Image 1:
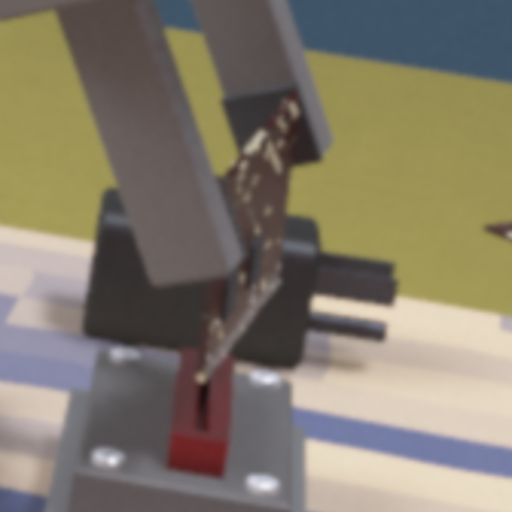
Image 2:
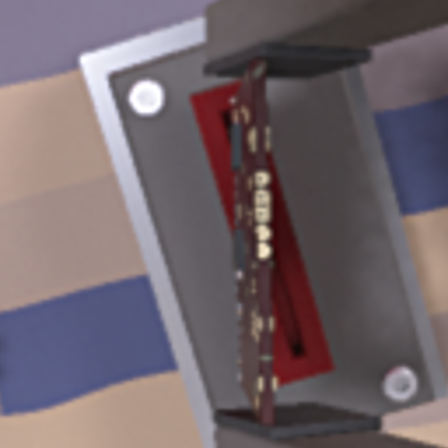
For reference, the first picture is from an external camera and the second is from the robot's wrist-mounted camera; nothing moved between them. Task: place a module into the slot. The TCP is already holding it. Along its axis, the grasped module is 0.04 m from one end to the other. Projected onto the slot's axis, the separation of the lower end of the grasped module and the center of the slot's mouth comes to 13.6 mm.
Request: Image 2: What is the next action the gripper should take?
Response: Swing the module's tail end 12° toward the bottom of the picture, pivoting on its leading end. Turn it 16° counterclockwise, as seen from its tail end. Move the module 4.7 mm right and 1.8 mm toward the bottom of the picture. Then push it straight in.
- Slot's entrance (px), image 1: [204, 393]
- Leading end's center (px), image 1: [237, 332]
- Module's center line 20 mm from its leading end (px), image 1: [249, 234]
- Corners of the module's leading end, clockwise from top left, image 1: [269, 283], [277, 285], [204, 383], [196, 381]
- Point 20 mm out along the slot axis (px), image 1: [222, 290]
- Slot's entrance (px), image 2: [263, 236]
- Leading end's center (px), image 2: [240, 242]
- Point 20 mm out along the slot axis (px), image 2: [276, 263]
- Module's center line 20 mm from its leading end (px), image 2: [250, 241]
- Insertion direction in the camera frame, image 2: [0.04, -0.18, 0.98]
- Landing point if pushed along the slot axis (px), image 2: [235, 225]
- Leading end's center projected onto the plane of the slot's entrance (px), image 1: [225, 402]
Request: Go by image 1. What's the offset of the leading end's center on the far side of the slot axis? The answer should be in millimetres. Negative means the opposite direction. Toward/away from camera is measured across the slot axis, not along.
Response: -3.0
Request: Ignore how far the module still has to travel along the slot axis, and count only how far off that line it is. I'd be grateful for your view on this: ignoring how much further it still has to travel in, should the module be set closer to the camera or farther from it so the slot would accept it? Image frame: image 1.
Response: farther
